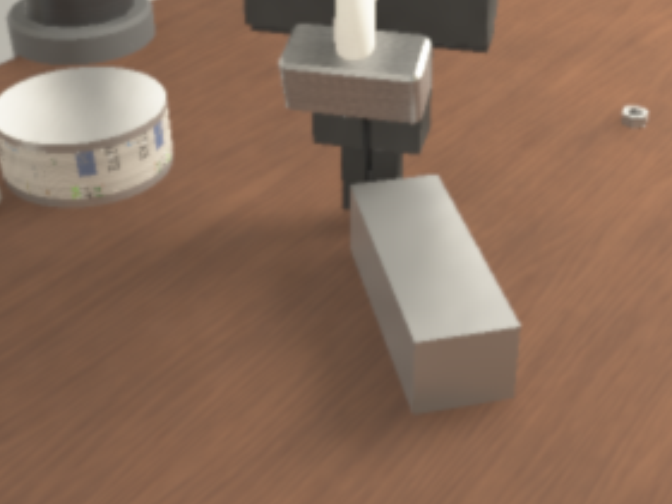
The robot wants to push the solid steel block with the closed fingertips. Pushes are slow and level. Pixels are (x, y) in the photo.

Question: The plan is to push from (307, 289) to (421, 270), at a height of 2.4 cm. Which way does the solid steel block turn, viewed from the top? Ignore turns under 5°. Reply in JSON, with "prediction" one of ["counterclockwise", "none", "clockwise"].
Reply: {"prediction": "none"}
